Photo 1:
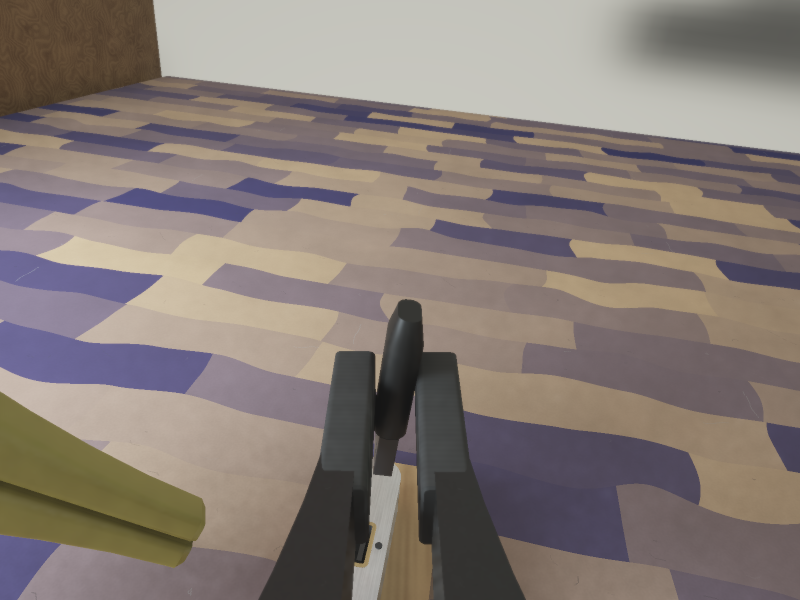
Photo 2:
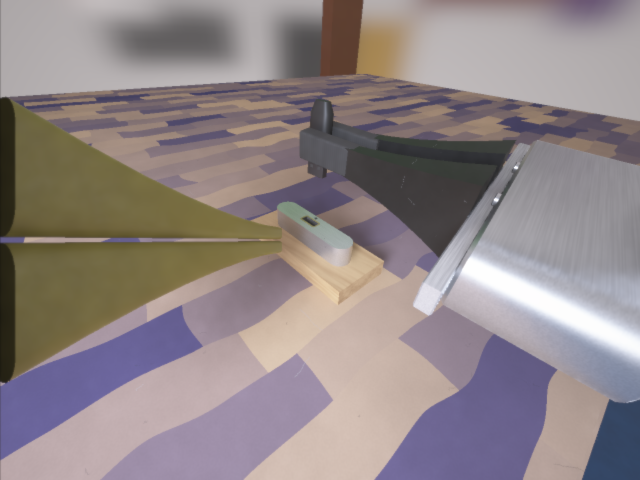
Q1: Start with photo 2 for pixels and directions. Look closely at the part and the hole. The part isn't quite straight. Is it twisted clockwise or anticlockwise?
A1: anticlockwise
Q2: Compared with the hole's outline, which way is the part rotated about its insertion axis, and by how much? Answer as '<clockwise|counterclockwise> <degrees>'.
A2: counterclockwise 9
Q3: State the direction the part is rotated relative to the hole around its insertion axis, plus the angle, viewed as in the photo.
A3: counterclockwise, 9°
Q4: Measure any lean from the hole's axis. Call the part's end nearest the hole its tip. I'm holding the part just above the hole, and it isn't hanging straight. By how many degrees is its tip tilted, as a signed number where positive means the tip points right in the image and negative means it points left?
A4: -3°
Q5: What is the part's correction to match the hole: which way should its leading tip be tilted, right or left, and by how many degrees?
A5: Right, 3 degrees
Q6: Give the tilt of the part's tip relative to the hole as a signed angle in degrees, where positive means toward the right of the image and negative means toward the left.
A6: -3°
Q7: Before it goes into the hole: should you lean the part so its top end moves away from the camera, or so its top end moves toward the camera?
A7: toward
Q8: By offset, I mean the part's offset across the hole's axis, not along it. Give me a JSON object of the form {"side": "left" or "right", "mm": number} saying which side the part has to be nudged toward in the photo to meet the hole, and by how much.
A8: {"side": "left", "mm": 3.4}
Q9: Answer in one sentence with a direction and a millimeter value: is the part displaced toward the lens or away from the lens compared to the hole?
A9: It is displaced 2.7 mm away from the lens.
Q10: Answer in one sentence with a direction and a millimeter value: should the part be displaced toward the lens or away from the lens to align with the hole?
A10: It should be displaced 2.7 mm toward the lens.
